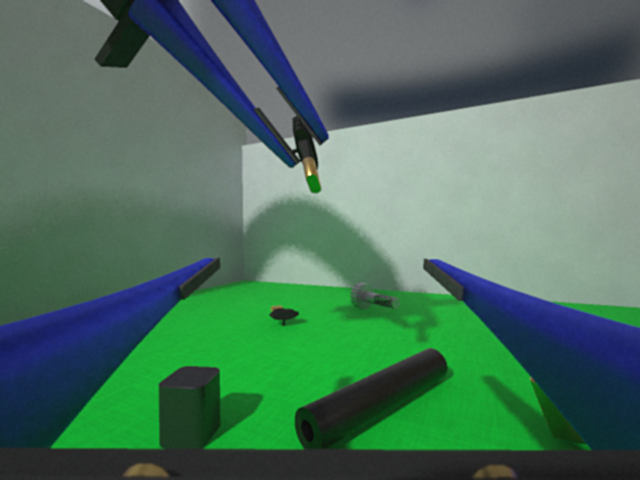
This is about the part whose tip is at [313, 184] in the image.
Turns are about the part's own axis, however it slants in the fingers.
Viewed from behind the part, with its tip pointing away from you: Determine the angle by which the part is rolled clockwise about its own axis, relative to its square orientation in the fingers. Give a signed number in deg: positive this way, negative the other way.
-26

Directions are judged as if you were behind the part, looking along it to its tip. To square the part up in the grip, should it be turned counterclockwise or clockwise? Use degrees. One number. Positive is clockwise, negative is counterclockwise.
26
